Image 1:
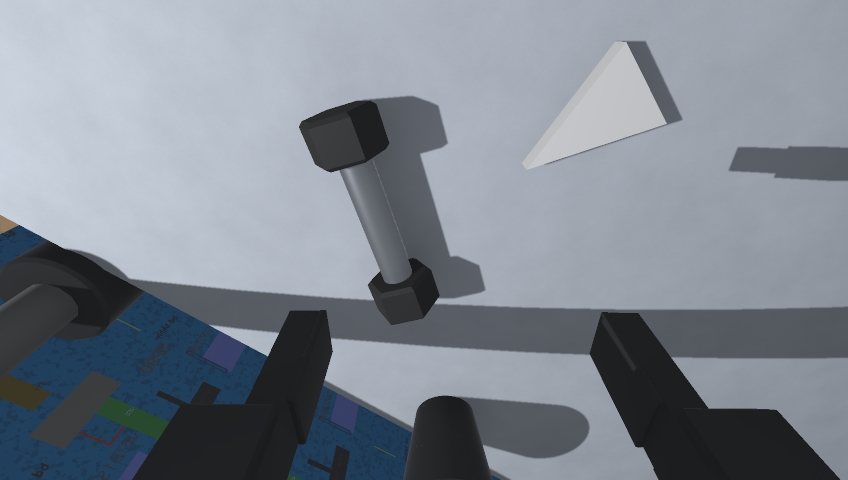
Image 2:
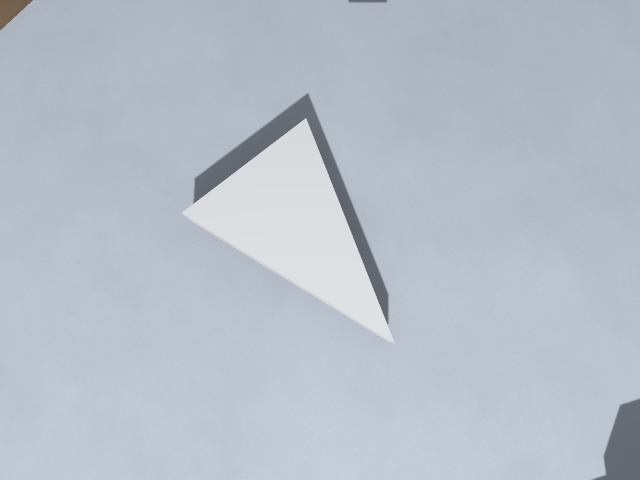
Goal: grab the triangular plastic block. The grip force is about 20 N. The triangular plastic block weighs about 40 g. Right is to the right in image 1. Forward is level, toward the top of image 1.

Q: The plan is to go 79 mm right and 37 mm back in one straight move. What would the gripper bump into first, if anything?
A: Nothing
